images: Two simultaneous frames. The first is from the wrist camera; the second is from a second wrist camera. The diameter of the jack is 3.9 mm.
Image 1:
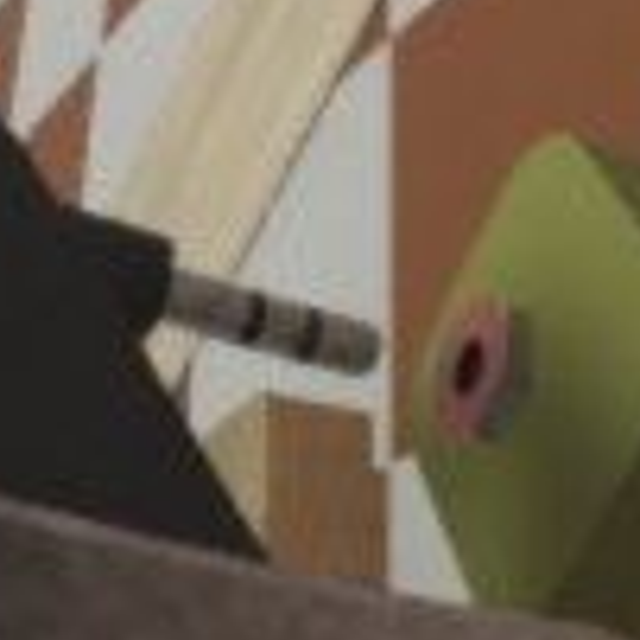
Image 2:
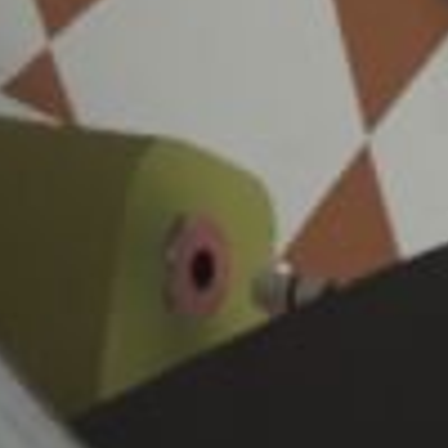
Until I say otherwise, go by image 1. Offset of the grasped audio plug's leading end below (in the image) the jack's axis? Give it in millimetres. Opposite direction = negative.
0.6

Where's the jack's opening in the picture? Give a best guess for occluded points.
(468, 367)

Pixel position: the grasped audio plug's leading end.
(373, 353)

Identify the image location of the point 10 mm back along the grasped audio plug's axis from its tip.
(218, 310)

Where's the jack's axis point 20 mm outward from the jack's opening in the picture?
(164, 282)

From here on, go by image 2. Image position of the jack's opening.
(202, 269)

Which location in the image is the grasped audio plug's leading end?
(257, 289)

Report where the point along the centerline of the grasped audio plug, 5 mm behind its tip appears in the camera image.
(304, 296)

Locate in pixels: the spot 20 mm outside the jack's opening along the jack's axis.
(389, 297)

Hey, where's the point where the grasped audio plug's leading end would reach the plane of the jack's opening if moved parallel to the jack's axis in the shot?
(199, 279)

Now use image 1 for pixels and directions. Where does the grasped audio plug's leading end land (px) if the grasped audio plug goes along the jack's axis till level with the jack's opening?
(471, 378)
